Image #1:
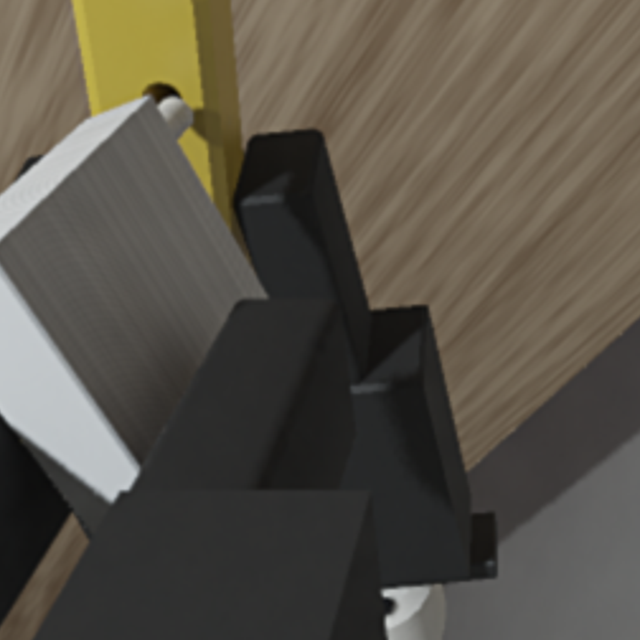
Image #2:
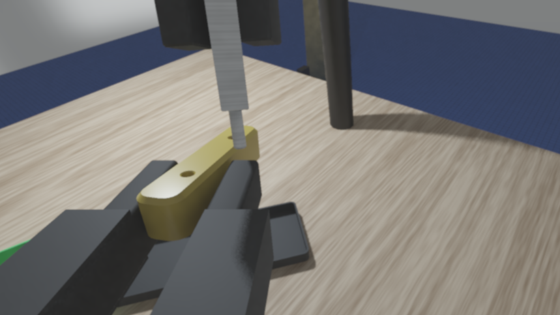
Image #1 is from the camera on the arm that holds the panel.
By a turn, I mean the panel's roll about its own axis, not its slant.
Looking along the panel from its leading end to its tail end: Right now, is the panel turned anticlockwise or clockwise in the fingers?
Clockwise

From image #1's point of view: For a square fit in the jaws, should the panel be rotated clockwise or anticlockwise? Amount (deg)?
21° clockwise

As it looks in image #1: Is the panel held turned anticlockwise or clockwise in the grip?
Anticlockwise

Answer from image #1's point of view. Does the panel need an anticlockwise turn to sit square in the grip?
No

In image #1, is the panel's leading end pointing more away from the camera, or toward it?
Away
